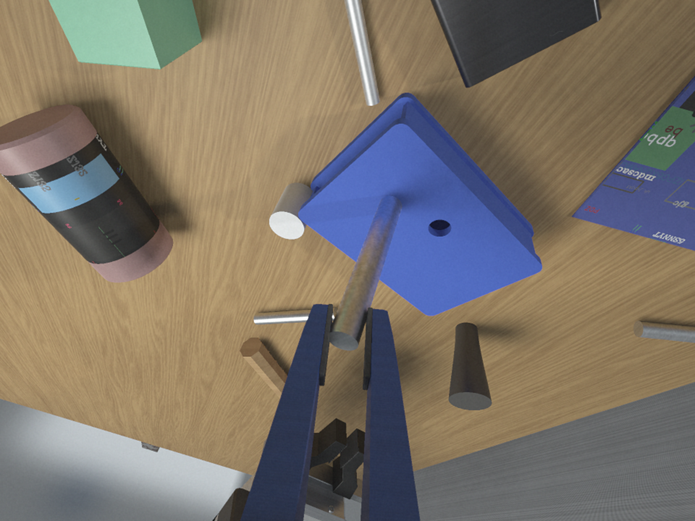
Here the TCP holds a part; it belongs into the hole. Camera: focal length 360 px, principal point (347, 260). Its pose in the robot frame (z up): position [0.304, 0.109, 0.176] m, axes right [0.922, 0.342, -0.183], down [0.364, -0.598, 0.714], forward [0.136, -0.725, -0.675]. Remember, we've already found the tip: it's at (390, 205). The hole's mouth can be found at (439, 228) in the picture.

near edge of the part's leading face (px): (390, 195)
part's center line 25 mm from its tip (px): (379, 238)
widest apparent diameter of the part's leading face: 23 px
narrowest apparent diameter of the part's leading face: 18 px
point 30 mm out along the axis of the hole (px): (438, 271)
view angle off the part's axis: 38°
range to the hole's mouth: 19.0 cm
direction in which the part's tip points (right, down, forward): [0.29, -0.69, 0.66]
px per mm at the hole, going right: 2.0
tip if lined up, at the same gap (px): (439, 230)
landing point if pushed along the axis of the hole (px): (391, 203)
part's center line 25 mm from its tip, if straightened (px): (385, 239)

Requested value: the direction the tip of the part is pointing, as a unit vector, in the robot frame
[0.10, 0.03, -0.99]

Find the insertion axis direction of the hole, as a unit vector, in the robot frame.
[0.00, 0.00, -1.00]

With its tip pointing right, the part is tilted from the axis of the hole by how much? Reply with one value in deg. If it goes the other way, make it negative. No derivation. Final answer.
6

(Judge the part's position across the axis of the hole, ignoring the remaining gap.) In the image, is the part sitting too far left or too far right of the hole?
Left

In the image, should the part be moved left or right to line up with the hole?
Right

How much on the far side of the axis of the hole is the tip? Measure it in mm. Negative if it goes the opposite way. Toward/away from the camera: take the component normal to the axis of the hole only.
-14
